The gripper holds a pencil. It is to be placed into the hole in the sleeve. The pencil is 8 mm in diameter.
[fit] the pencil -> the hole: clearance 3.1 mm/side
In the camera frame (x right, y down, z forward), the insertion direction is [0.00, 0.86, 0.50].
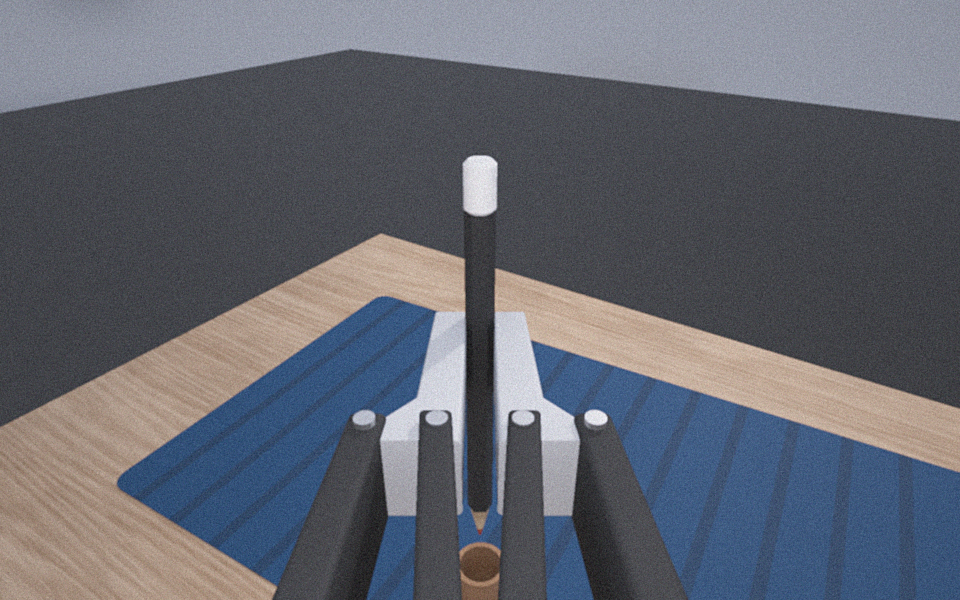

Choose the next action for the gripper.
Move the pencil 3 mm to the near side. Then push it straight in.
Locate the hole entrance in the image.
(480,563)
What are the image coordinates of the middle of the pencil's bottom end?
(479,533)
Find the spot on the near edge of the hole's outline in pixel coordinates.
(480,582)
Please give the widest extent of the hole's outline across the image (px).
41
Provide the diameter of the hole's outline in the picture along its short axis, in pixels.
36
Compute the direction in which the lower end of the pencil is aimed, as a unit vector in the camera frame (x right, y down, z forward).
[0.00, 0.86, 0.50]
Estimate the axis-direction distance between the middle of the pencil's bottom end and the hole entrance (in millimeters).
11
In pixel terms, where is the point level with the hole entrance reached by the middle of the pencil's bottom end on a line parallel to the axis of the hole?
(479,555)
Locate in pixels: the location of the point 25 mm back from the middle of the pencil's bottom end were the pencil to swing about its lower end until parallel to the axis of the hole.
(479,480)
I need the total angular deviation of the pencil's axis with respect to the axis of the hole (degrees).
0
